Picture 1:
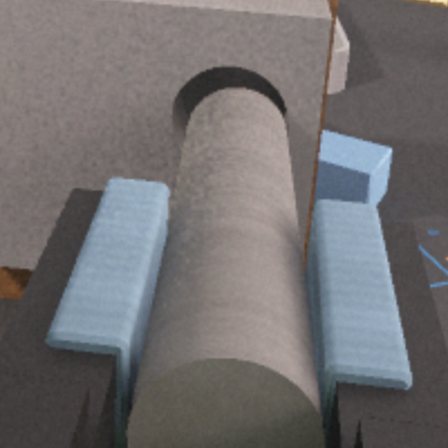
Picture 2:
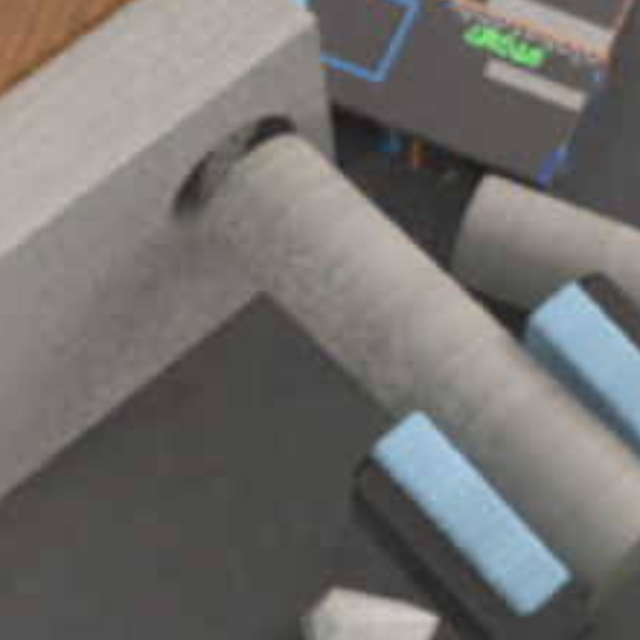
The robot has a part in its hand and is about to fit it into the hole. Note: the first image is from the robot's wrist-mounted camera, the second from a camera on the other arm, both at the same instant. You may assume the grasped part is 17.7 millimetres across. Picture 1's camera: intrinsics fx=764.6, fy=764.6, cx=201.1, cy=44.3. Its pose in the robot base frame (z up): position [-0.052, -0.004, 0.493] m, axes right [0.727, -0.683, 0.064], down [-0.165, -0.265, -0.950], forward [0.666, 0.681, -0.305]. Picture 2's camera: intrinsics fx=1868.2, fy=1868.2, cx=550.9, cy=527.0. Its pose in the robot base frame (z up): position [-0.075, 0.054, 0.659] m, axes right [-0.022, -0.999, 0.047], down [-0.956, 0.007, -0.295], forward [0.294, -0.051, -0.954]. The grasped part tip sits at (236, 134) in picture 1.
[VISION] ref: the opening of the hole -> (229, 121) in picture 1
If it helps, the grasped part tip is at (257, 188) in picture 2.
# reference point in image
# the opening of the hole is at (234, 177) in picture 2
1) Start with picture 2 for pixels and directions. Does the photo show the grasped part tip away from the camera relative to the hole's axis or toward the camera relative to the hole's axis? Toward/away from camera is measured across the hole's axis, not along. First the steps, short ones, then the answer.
Picture 2: tip at (257, 188), hole at (234, 177)
Picture 1: tip at (236, 134), hole at (229, 121)
Let g be the gap along the axis, d the offset away from picture 2's camera, and s the offset to the right in picture 2
s ≈ 1.2 mm
In picture 2 it looks 3.0 mm out along the axis: 0.91 g + 0.42 d = 3.0
In picture 1 it looks 2.1 mm out along the axis: 0.4 g + 0.87 d - 0.28 s = 2.1
Solving: g = 2.5 mm, d = 1.6 mm
So: away

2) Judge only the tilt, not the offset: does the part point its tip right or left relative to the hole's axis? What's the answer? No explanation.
left

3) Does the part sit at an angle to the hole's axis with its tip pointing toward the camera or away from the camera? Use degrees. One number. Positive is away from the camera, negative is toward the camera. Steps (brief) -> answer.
If it were straight, the part would be seen about 66° from end-on
It's seen about 65° from end-on
Its back end leans 66 - 65 = 1° toward the camera, so its tip points away from the camera
So: 1
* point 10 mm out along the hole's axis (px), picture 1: (225, 145)
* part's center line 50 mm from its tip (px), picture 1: (230, 305)
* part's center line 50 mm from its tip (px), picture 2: (524, 445)
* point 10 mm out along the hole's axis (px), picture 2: (284, 229)
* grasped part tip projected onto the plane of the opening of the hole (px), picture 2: (244, 175)
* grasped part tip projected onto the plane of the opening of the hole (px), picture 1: (237, 129)

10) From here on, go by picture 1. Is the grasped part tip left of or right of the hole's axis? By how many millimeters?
right, 1.6 mm
